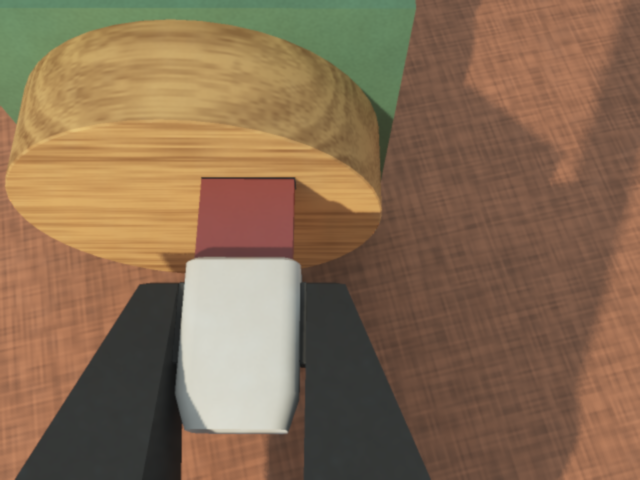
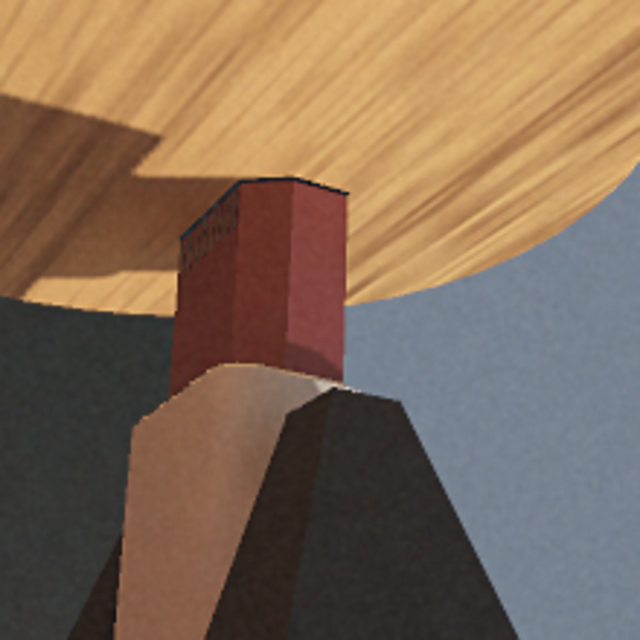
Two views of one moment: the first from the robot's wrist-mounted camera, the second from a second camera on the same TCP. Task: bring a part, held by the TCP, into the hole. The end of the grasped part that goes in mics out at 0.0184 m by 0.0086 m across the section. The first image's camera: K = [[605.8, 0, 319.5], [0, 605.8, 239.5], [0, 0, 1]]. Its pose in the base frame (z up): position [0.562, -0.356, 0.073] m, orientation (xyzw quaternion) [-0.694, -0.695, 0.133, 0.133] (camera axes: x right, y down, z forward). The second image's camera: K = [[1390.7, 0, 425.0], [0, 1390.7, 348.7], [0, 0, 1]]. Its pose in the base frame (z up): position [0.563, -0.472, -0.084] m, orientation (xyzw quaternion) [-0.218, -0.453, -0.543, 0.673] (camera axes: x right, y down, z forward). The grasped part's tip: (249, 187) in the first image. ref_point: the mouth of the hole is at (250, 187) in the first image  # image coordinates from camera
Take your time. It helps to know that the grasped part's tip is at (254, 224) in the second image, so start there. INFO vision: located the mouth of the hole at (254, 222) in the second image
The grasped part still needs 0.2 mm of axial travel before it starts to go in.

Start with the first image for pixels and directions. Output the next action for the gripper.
It's lined up and straight, so slide it straight in.
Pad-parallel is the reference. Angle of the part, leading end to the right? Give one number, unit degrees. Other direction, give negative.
0
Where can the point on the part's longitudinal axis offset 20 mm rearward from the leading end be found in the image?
(245, 280)
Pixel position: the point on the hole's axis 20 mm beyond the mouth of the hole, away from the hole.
(245, 279)
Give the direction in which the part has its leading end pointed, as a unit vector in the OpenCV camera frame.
[0.00, -0.93, 0.37]
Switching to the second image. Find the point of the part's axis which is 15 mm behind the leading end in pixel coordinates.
(246, 382)
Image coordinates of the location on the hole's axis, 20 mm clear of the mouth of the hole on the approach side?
(243, 436)
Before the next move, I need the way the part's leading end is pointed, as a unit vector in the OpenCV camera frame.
[0.00, -0.93, 0.38]
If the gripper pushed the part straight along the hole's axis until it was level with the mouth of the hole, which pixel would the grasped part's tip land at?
(254, 222)
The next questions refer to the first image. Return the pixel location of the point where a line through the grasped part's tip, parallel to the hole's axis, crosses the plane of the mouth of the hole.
(250, 187)
